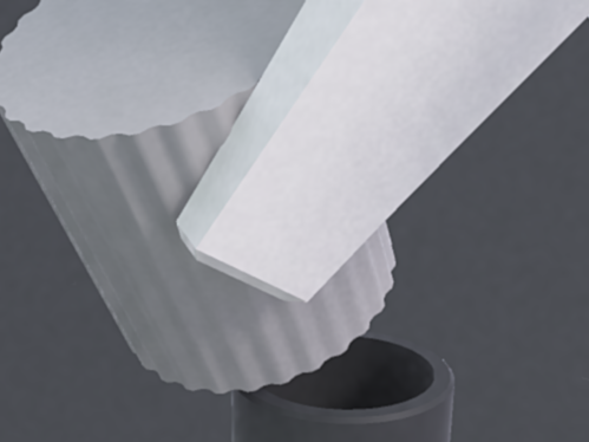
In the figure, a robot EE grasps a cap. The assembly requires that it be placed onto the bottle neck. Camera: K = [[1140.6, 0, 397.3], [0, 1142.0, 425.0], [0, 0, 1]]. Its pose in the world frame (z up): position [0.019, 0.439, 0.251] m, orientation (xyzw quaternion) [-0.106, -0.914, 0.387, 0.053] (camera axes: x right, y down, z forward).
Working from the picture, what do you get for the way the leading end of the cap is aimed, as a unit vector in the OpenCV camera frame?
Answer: [0.19, 0.62, 0.76]
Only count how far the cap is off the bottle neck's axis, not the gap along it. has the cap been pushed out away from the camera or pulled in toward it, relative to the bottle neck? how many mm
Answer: pushed out away from the camera, 2.3 mm
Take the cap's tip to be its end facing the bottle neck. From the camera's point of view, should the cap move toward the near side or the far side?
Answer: Toward the near side.
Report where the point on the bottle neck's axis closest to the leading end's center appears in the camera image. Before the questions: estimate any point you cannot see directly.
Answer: (346, 295)
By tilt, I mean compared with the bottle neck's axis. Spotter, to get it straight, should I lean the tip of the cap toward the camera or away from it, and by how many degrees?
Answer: Toward the camera, 24°
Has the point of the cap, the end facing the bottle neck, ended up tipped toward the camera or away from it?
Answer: Away from it
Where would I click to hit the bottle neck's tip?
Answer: (343, 369)
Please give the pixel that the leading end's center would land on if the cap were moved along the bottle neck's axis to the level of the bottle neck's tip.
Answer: (258, 359)
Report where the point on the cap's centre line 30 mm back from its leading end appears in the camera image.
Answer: (156, 33)
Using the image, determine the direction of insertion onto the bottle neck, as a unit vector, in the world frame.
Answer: [0.10, 0.28, -0.95]
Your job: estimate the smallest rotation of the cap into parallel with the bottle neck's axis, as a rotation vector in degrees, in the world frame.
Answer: [20, -19, -4]
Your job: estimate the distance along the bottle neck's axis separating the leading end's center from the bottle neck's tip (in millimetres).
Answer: 8.4 mm
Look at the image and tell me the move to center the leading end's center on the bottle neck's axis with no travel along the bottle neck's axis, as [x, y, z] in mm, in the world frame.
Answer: [-8.6, 3.9, 0.2]
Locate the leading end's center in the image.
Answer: (258, 285)
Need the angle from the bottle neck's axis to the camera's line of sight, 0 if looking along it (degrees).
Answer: 66°
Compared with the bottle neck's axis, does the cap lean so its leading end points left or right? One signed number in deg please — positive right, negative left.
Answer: 16
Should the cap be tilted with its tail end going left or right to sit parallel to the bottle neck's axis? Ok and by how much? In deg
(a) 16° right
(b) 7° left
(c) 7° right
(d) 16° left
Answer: a
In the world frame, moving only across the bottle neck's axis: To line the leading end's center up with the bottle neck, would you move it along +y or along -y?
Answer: +y
